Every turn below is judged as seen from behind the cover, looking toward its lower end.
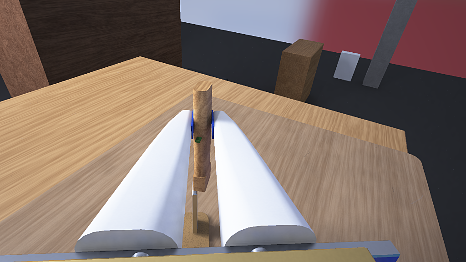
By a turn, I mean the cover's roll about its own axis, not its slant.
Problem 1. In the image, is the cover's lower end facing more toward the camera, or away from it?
Away
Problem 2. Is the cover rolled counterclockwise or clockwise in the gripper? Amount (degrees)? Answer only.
Clockwise, 13 degrees
